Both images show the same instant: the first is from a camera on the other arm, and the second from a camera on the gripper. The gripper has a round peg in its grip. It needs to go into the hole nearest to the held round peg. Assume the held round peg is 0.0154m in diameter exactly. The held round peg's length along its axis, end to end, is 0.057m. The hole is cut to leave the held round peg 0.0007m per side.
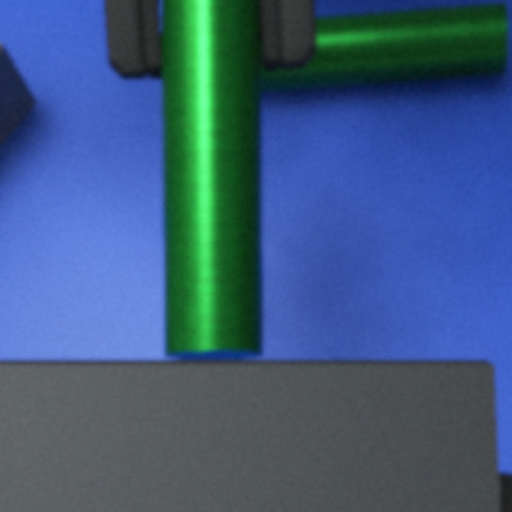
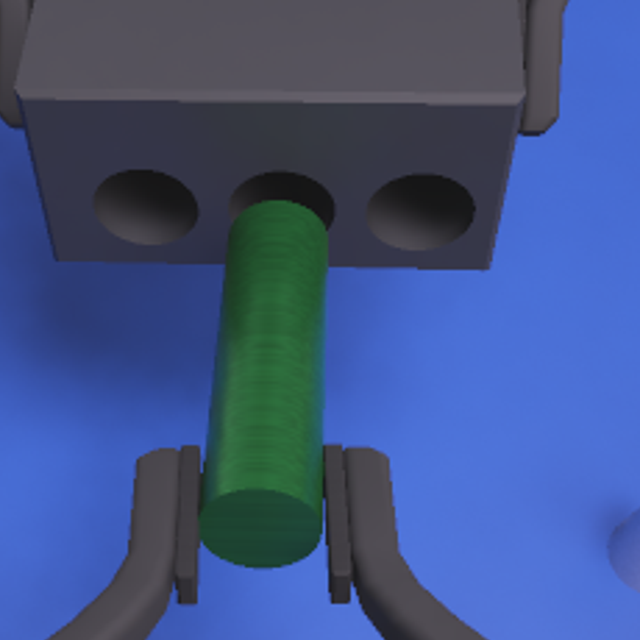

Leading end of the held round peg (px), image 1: [214, 355]
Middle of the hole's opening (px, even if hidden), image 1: [212, 397]
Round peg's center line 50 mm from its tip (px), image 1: [211, 32]
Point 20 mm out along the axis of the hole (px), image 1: [212, 273]
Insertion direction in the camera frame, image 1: [0.00, 0.99, -0.15]
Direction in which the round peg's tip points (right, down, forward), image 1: [0.01, 1.00, 0.02]
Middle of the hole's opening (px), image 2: [281, 210]
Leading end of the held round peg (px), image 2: [277, 242]
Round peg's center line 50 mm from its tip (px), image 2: [262, 485]
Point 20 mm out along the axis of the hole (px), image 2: [275, 310]
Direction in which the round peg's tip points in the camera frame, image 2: [0.08, -0.74, 0.67]
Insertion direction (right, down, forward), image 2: [0.08, -0.85, 0.53]
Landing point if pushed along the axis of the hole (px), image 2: [279, 210]
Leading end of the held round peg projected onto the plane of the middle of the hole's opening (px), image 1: [214, 397]
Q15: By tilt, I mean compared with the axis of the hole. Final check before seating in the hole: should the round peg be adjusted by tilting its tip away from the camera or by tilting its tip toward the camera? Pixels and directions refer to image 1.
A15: It should be adjusted by tilting its tip 10° toward the camera.
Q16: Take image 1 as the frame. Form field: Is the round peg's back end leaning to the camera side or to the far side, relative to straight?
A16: The back end leans 10° to the camera side.
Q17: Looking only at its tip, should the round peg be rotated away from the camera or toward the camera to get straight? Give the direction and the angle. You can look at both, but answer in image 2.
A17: Toward the camera, 10°
